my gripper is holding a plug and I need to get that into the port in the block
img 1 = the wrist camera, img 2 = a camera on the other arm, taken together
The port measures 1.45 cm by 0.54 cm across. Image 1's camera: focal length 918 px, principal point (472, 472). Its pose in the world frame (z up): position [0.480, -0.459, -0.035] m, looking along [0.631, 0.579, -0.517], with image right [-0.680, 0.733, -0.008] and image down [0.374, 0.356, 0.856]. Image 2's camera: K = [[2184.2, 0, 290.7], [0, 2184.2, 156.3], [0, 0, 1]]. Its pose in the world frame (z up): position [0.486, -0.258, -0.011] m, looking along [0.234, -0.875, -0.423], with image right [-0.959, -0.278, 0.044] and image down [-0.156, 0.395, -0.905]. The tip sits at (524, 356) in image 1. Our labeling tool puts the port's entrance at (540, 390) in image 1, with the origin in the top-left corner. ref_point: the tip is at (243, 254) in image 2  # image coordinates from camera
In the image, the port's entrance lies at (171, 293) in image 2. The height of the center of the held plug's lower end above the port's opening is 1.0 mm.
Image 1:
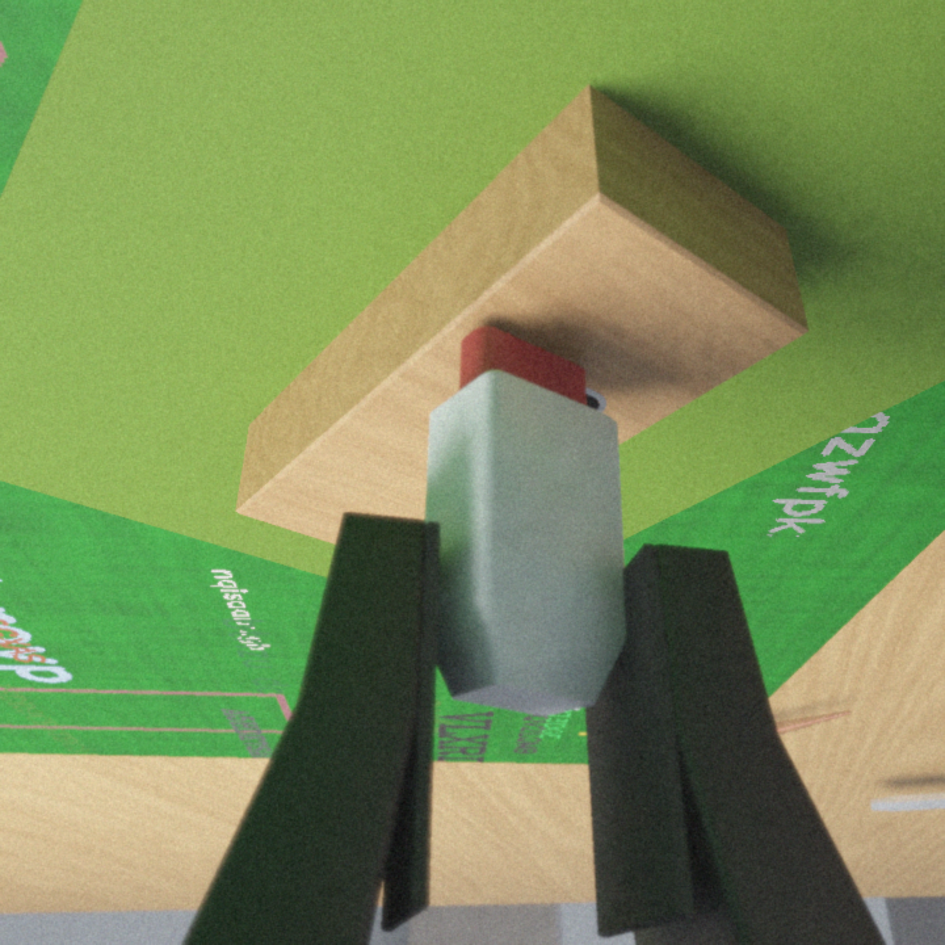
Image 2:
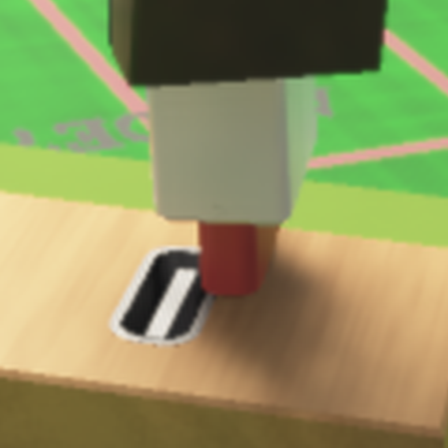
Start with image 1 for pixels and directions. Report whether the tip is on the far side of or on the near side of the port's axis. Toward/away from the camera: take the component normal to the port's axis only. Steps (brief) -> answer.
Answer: Image 1: tip at (524, 356), port at (540, 390)
Image 2: tip at (243, 254), port at (171, 293)
Let g be the gap along the axis, d the offset away from image 1's camera, and s the offset to the right in image 1
s ≈ -1.6 mm
In image 1 it looks -3.5 mm out along the axis: 0.81 g + 0.59 d + 0.01 s = -3.5
In image 2 it looks 5.6 mm across the axis (right is positive): -0.88 d + 0.48 s = 5.6
Solving: g = 1.0 mm, d = -7.2 mm
Answer: near side
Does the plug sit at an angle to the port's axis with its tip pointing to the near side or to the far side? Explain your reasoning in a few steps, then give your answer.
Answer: If it were straight, the plug would be seen about 52° from end-on
It's seen about 56° from end-on
Its back end leans 56 - 52 = 4° to the far side, so its tip points to the near side
Answer: near side
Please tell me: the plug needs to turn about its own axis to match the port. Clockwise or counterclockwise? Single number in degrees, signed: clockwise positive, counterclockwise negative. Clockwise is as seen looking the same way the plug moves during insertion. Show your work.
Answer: Across its tip, its midline runs from (468, 331) to (576, 379)
Matched to the port, that would run from (469, 330) to (575, 380)
So it's rolled about 2° counterclockwise
Answer: 2
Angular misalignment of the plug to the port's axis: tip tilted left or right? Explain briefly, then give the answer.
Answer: Tip at (524, 356)
30 mm back along its center line: (523, 651)
If it were straight, that would be at (532, 642)
The difference has a component of 9.4 px left
At about 11.91 px/mm, that's 9.4 / 11.91 = 0.8 mm
Its back end leans asin(0.8 / 30) = 2° that way, so its tip points right
Answer: right
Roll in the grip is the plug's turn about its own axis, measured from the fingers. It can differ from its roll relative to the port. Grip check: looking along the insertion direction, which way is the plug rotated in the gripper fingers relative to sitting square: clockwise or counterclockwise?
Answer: Clockwise
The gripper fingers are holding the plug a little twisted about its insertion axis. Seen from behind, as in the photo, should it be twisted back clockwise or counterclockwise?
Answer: Counterclockwise
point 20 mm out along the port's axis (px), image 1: (547, 559)
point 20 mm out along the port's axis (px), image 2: (177, 55)
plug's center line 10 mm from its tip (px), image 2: (236, 141)
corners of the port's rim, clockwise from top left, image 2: (160, 247), (225, 256), (184, 343), (113, 333)
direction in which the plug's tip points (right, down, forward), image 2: [0.04, 0.90, 0.44]
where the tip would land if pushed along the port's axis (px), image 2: (242, 265)
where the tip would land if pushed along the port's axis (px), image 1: (524, 348)
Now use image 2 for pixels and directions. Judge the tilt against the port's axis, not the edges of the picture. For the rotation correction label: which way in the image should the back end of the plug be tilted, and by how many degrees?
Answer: Right, 5°
